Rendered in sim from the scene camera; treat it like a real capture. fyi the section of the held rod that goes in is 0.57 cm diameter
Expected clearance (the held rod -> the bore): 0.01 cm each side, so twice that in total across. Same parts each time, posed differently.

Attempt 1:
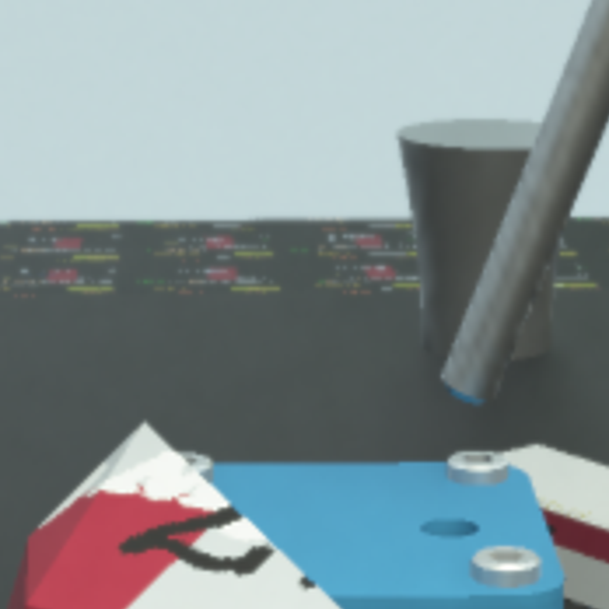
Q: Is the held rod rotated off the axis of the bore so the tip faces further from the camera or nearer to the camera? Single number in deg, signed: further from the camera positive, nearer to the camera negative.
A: 4
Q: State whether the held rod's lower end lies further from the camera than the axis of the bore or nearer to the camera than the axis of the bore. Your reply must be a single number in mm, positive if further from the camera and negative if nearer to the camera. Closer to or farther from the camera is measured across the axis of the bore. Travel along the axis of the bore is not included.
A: 7
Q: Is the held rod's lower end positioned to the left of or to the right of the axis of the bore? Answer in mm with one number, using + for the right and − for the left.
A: 1

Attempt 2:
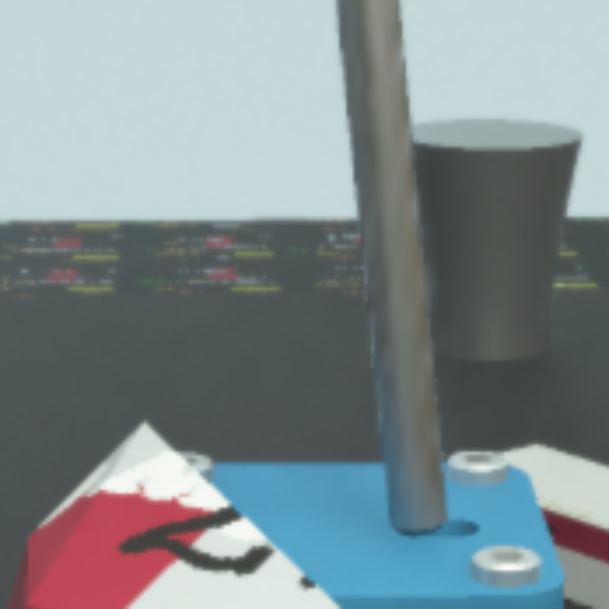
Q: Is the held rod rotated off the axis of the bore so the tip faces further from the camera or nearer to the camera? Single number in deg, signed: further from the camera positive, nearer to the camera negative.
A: -1
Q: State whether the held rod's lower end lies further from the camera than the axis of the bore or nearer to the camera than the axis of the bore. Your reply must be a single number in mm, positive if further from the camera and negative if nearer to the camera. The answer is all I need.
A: -3
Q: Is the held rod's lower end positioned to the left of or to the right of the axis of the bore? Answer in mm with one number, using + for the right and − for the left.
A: -3

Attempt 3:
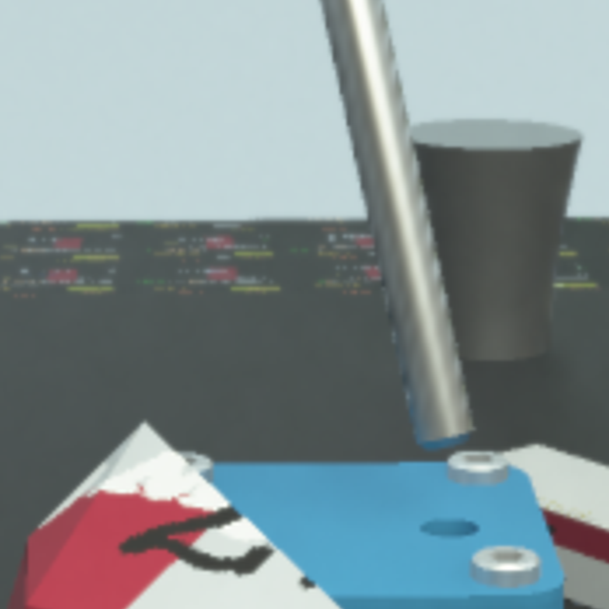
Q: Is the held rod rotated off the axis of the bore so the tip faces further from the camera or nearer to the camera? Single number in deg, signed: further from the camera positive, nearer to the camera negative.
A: -11
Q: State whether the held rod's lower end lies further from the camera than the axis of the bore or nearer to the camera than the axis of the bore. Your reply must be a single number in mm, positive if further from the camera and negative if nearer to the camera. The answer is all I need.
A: -2
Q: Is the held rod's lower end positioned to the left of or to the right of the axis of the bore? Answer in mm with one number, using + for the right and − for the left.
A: 0
